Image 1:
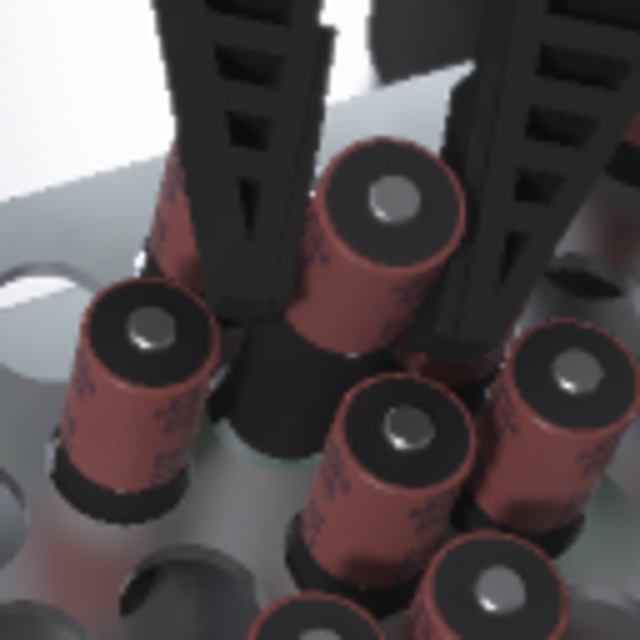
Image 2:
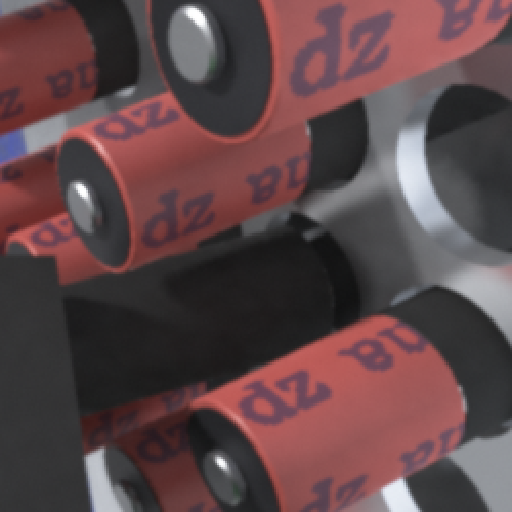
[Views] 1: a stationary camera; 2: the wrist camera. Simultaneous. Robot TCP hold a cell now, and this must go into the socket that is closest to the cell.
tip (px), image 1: (284, 400)
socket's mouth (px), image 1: (278, 409)
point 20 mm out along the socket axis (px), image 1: (311, 308)
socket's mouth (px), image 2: (308, 278)
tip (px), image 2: (300, 287)
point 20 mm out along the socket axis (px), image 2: (157, 347)
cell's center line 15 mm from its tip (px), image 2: (175, 321)
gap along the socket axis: 1.3 mm
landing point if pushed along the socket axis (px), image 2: (309, 283)
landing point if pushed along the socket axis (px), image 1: (282, 407)
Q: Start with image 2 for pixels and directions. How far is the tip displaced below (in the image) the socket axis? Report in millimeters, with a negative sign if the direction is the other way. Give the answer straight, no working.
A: 0.5
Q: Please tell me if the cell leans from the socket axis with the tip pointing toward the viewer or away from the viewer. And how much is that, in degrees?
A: 6° toward
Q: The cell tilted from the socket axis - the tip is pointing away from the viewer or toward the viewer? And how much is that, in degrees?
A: 6° toward
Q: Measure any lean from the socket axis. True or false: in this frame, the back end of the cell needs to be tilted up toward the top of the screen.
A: False
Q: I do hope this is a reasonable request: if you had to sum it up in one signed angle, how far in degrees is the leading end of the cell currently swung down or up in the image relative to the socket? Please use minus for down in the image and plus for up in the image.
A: -9°
